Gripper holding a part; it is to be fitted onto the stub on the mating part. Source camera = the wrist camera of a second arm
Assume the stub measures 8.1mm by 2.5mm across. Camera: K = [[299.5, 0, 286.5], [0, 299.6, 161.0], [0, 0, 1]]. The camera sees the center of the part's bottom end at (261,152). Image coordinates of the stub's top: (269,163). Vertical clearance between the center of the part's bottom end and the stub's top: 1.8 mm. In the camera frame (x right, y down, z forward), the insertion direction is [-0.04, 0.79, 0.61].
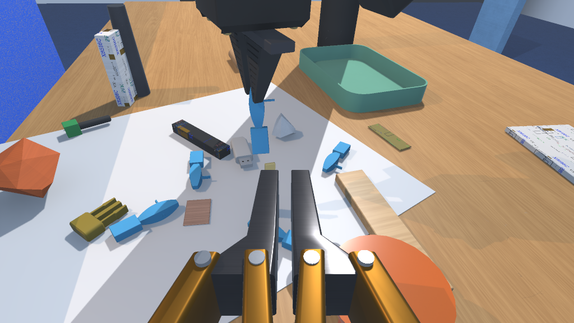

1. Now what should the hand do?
Tilt the part's upper end 5° to the right and 20° nearer to the camera, pivoting on its bottom. Twist it 13° anticlockwise, as seen from its upper end. Shift the part 7 mm to the right and 11 mm nearer to the camera. Then push it straight on.
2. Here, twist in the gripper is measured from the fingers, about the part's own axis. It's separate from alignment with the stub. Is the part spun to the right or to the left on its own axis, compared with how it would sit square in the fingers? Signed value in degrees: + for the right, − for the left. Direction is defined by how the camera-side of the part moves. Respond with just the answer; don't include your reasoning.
-24
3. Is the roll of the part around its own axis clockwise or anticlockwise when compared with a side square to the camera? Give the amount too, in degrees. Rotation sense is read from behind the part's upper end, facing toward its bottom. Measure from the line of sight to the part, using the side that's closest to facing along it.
Clockwise, 3°
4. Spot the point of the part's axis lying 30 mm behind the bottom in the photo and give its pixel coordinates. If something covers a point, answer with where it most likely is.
(257,114)
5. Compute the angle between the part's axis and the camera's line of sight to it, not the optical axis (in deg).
74°
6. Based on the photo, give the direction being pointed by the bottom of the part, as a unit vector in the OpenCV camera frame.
[0.06, 0.95, 0.31]
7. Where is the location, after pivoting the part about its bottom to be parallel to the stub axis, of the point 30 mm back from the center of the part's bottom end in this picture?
(260,119)
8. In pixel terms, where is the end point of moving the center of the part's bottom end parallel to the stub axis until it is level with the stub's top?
(261,154)
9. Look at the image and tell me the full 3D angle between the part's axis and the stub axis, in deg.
21°
